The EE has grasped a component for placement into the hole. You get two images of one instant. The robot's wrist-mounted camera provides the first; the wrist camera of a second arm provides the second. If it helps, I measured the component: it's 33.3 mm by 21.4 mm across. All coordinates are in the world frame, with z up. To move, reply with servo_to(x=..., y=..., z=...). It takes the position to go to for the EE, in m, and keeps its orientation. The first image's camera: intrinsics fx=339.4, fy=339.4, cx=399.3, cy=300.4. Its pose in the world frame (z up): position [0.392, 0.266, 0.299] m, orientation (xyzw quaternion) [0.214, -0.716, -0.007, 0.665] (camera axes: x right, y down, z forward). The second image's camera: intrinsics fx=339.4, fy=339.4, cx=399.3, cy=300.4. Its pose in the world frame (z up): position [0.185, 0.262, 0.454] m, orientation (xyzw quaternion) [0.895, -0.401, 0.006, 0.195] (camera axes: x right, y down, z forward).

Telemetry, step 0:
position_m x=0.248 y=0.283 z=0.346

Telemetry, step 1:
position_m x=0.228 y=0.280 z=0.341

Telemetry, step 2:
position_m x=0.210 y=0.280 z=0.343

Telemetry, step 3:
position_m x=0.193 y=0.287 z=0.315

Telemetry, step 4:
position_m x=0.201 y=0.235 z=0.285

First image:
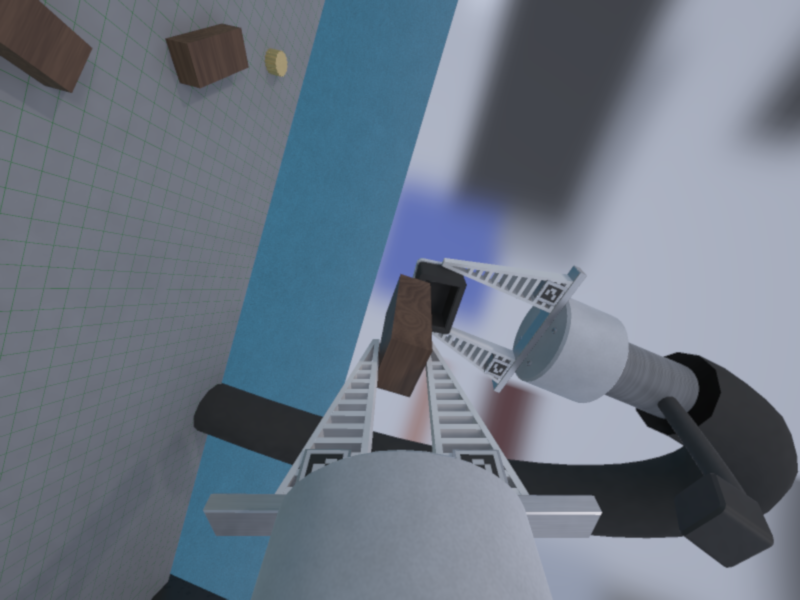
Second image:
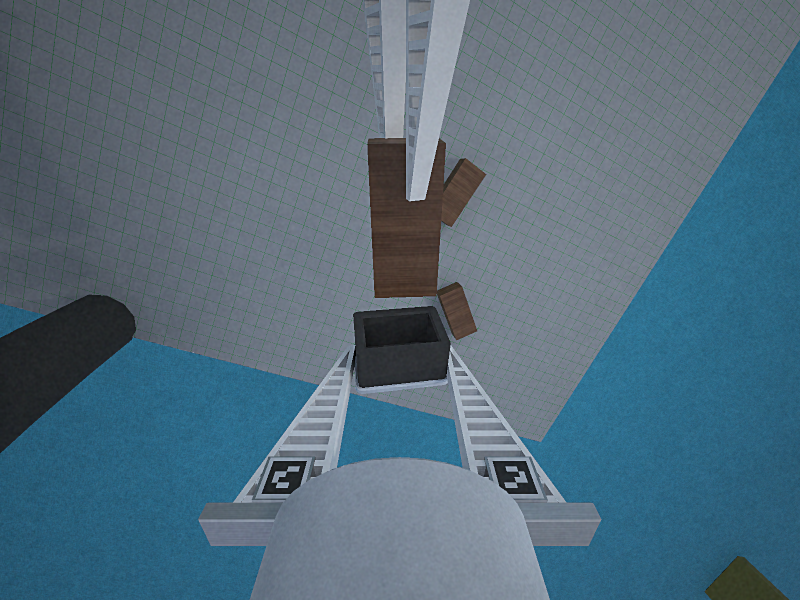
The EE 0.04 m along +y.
servo_to(x=0.201, y=0.275, z=0.285)

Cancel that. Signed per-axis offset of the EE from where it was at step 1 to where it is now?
x=-0.027 y=-0.045 z=-0.056
